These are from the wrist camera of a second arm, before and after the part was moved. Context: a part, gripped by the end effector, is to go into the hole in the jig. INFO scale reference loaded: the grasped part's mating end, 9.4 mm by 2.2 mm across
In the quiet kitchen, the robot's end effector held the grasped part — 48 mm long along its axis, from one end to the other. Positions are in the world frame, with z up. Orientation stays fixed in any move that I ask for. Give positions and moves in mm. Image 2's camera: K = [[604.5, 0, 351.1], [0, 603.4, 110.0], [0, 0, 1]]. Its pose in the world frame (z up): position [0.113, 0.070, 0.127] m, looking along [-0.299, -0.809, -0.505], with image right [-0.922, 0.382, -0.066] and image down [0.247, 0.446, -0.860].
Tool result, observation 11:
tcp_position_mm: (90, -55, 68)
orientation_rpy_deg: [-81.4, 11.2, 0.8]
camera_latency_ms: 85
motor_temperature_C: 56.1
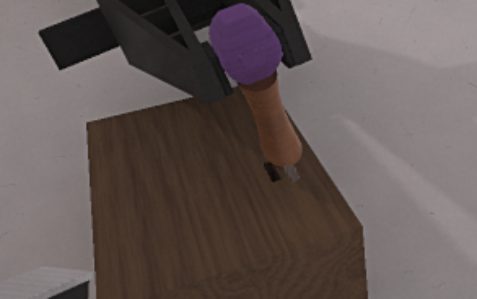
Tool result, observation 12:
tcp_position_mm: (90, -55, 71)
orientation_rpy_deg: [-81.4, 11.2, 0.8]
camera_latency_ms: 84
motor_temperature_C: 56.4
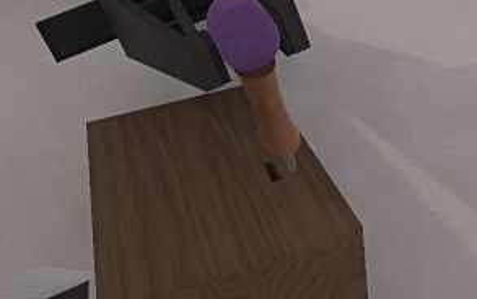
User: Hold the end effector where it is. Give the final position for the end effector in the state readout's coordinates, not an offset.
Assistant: (90, -55, 71)
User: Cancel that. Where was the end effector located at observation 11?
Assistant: (90, -55, 68)
